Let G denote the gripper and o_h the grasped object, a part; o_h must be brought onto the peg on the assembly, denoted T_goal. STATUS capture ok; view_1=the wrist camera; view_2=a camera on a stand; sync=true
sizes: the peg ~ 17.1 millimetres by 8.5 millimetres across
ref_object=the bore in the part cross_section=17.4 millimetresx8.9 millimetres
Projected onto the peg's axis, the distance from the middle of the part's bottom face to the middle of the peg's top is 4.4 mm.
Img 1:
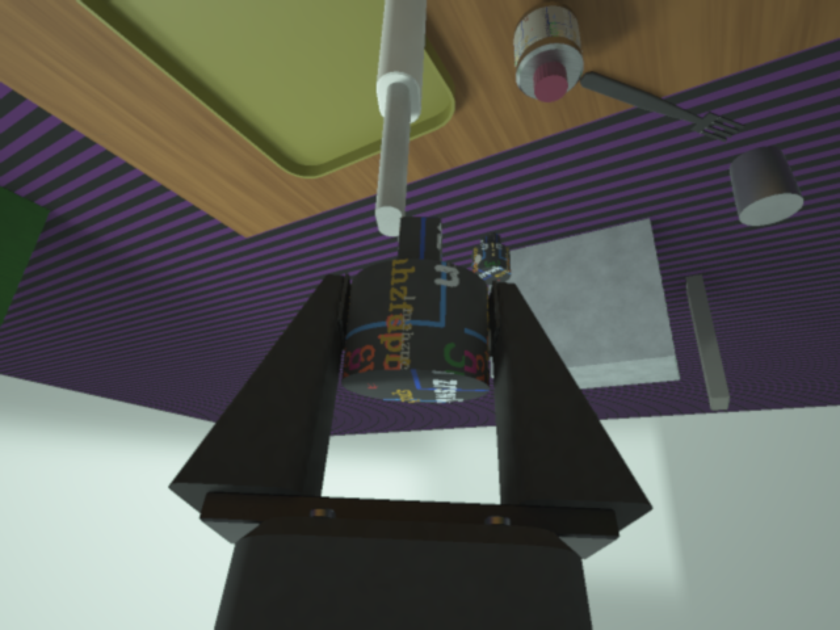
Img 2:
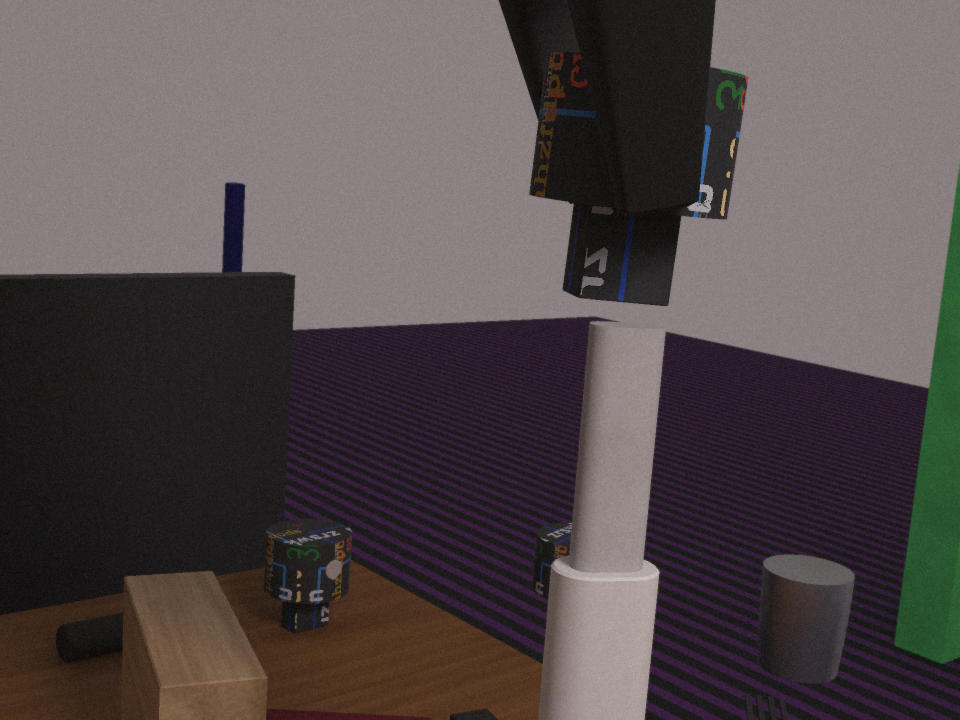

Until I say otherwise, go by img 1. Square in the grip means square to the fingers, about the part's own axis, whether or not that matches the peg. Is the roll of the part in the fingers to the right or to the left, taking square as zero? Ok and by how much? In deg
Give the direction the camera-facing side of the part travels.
5° left
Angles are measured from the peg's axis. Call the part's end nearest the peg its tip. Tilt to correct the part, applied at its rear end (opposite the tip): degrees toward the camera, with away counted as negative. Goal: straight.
3°
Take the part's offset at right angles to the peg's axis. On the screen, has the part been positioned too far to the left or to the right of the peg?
It has been positioned too far to the right.
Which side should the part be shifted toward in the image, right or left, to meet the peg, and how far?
Left, 11 mm
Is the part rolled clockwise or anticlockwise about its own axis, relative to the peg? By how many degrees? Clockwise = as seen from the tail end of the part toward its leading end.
0°
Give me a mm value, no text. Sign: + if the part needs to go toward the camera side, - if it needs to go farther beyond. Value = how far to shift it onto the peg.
-1
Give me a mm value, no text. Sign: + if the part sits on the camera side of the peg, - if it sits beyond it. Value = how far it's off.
1
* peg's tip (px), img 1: (389, 222)
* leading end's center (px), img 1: (422, 234)
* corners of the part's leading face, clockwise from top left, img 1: (399, 216), (441, 216), (442, 249), (405, 249)
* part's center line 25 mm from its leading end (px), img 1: (419, 304)
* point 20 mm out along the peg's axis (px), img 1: (385, 275)
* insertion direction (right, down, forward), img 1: [0.04, -0.91, 0.40]
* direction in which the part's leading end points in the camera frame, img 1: [0.04, -0.93, 0.36]
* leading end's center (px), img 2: (614, 298)
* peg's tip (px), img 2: (627, 325)
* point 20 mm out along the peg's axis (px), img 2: (636, 233)
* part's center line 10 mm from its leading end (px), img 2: (620, 254)
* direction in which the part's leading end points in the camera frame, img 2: [-0.12, 0.98, 0.17]
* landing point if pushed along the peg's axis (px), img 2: (613, 317)
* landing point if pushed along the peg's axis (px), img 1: (422, 222)
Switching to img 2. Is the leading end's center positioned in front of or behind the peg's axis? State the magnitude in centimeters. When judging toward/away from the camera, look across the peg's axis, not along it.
1.0 cm behind
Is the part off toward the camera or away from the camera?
away from the camera
